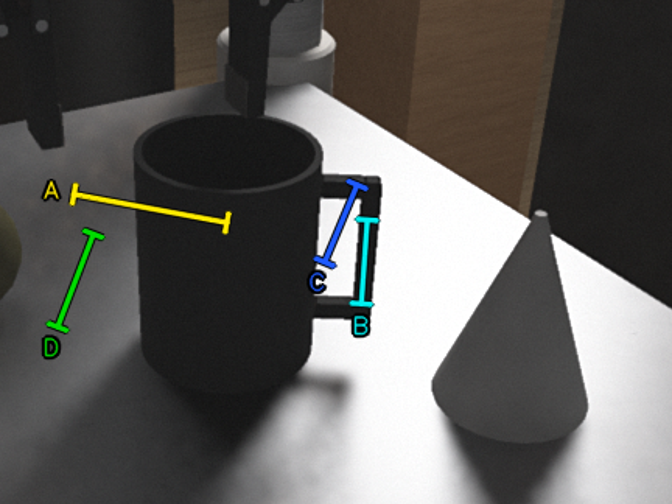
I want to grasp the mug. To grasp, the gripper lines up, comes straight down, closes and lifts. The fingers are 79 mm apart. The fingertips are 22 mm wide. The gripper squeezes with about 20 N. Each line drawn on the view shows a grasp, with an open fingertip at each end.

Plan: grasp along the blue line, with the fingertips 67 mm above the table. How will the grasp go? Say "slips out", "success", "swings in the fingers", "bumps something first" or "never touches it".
success
